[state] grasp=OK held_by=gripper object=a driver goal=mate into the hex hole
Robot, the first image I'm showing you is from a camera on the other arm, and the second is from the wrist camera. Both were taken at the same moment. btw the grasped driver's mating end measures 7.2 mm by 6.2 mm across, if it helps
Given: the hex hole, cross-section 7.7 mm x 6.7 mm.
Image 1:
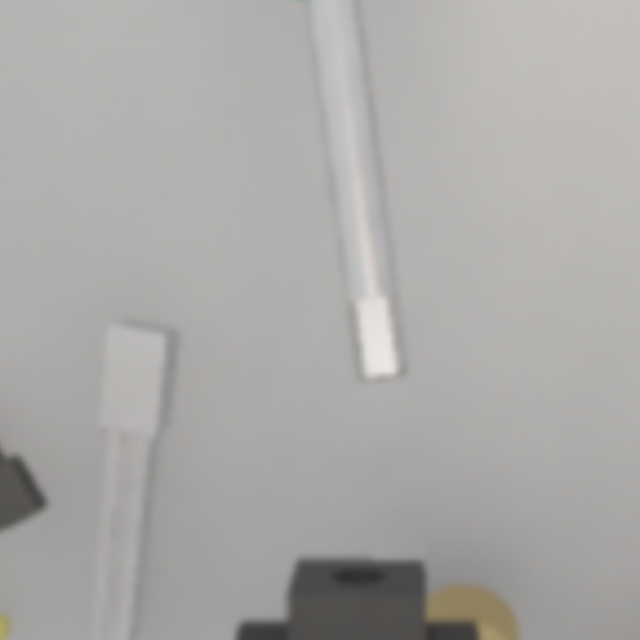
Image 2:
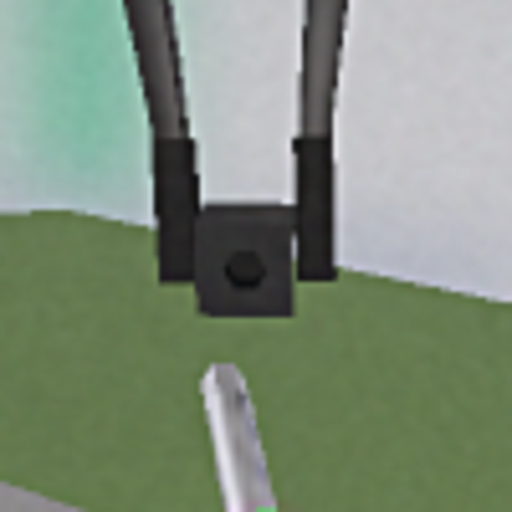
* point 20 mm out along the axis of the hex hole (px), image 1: [358, 422]
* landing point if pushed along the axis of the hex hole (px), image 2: [230, 344]
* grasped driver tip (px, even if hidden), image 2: [222, 380]
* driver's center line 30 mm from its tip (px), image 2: [242, 474]

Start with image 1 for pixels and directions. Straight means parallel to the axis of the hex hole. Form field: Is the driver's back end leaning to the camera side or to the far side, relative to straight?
The back end leans 12° to the far side.

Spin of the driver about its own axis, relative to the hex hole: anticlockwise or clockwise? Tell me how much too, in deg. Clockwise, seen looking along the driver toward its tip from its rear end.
Hard to tell from this view: somewhere between 19° clockwise and 10° anticlockwise. I'd look again from closer, or from another side.
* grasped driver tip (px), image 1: [383, 378]
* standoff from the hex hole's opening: 24 mm
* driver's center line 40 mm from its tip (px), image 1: [340, 67]
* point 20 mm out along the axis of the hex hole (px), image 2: [239, 295]

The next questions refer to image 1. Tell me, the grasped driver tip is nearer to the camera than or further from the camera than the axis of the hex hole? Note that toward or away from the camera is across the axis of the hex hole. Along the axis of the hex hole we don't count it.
further

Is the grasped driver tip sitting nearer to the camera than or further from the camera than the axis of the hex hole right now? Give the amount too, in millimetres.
further, 13 mm
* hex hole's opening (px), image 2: [245, 270]
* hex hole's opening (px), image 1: [358, 576]

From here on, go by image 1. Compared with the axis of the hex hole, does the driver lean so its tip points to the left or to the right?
right

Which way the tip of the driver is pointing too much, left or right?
It points too much to the right.
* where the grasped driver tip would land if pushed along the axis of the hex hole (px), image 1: [382, 548]

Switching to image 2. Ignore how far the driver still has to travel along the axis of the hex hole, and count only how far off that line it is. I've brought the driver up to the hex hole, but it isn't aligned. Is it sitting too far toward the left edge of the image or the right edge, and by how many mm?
The left edge, 3 mm
